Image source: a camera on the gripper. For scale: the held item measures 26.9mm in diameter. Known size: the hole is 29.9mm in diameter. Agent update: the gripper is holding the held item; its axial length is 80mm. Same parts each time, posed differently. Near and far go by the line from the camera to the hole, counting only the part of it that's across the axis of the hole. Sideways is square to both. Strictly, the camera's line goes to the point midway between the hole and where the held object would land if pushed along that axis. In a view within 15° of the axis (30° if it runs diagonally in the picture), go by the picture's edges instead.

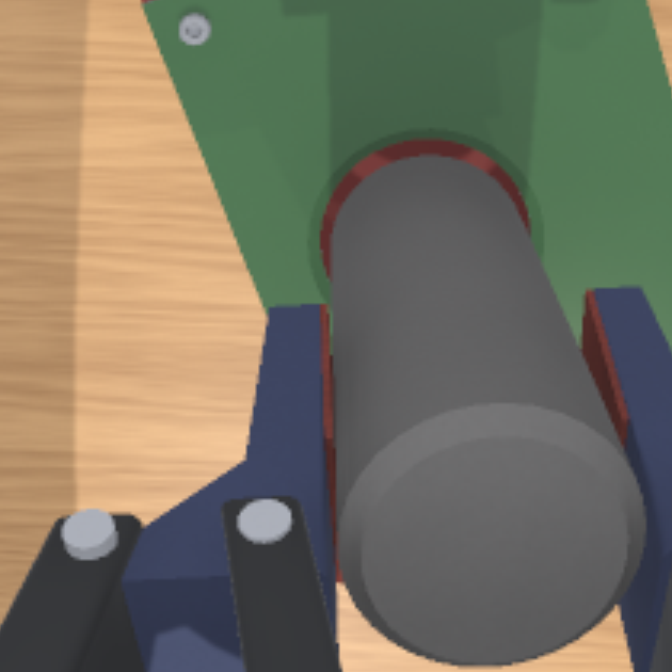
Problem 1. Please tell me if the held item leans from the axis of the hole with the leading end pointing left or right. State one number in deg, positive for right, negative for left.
0
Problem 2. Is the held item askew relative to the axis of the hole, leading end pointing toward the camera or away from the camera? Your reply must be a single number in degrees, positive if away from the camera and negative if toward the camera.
0
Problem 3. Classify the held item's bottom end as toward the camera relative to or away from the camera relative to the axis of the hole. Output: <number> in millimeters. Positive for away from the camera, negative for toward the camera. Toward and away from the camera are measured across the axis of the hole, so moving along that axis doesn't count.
0.0
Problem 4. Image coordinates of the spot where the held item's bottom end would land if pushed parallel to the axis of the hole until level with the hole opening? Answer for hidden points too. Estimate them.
[426, 244]

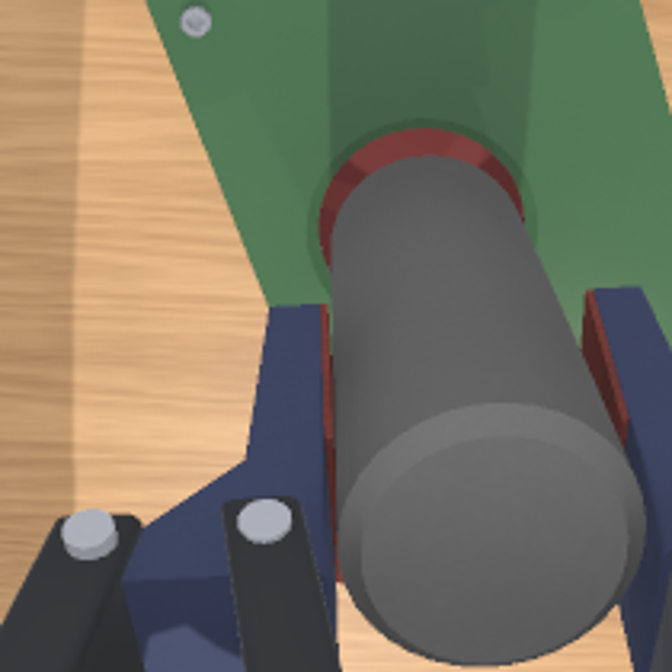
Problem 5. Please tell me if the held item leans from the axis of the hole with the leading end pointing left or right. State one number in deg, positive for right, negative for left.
0
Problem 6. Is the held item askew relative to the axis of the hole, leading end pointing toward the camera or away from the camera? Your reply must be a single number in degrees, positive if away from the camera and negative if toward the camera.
0
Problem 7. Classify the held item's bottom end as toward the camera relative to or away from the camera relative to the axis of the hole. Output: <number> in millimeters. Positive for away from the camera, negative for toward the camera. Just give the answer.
+0.4
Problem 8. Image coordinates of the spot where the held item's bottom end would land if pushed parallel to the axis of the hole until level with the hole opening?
[424, 233]

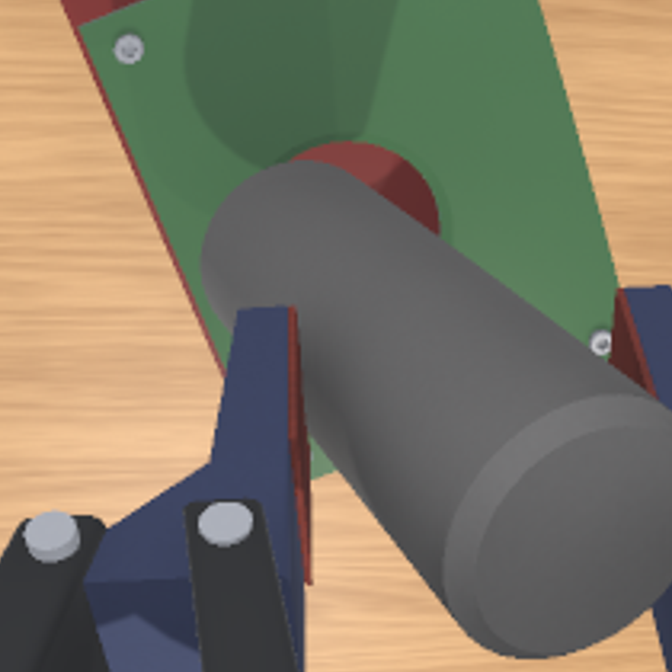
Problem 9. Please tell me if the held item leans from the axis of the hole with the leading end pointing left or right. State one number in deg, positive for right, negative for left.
-12
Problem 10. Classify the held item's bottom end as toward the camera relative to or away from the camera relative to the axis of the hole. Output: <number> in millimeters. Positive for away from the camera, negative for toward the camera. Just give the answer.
-7.8
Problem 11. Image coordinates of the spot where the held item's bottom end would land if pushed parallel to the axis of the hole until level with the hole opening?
[278, 212]

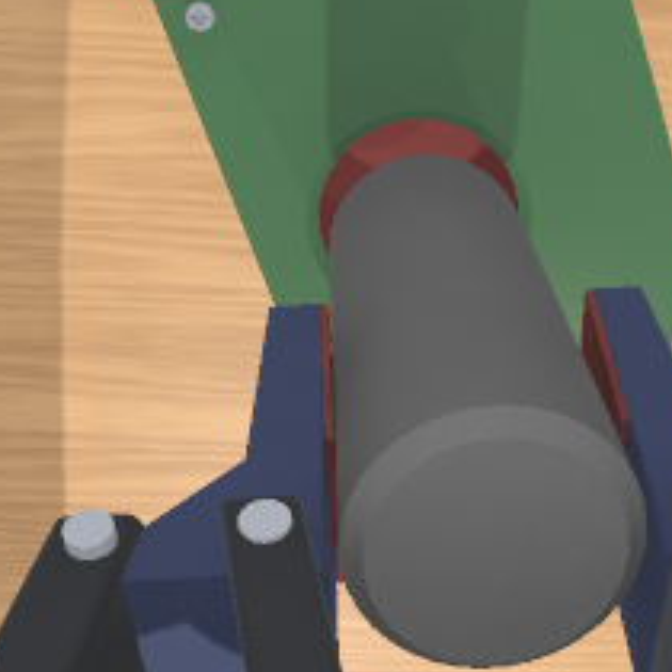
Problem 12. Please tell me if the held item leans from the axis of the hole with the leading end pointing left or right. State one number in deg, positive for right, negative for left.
0
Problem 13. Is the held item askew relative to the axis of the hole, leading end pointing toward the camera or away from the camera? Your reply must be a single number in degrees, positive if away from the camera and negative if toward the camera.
0
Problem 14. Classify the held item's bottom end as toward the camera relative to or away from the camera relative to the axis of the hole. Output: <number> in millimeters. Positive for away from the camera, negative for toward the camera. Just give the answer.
-0.1
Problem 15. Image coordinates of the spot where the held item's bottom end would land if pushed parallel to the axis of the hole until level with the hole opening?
[419, 218]
